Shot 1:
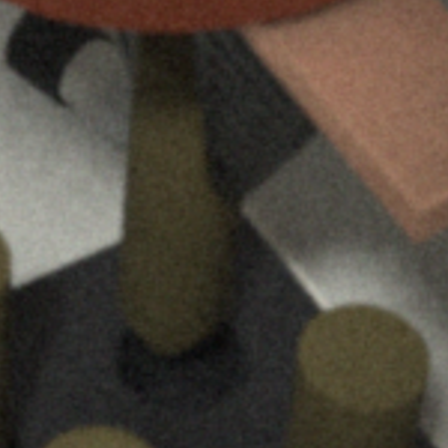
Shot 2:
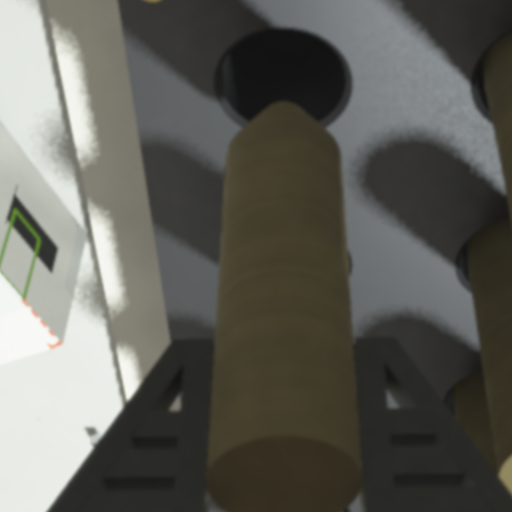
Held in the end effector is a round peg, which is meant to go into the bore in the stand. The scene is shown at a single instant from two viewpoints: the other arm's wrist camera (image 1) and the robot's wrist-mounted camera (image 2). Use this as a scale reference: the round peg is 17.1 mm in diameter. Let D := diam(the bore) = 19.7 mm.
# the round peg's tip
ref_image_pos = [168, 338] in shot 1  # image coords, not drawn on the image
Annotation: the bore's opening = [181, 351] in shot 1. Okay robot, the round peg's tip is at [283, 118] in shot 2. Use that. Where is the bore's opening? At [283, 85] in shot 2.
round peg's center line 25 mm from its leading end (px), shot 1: [179, 231]
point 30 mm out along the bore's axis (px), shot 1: [193, 221]
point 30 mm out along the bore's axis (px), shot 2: [279, 216]
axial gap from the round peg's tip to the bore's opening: 5 mm
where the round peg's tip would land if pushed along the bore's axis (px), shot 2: [284, 99]
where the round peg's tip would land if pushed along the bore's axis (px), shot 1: [166, 358]

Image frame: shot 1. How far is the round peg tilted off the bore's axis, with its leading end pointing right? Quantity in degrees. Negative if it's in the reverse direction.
-1

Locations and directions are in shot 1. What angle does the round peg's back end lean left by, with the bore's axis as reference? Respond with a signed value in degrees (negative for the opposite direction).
-1

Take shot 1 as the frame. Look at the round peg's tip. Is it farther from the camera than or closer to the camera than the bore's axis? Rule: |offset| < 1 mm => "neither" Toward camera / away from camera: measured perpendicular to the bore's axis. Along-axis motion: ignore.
closer

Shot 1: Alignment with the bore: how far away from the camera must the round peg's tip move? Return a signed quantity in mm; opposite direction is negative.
+2

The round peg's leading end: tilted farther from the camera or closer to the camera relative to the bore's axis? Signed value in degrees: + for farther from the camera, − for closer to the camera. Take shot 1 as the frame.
+1

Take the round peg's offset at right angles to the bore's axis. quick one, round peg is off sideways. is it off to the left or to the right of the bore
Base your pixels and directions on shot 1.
to the left

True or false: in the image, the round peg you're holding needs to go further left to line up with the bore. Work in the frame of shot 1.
False
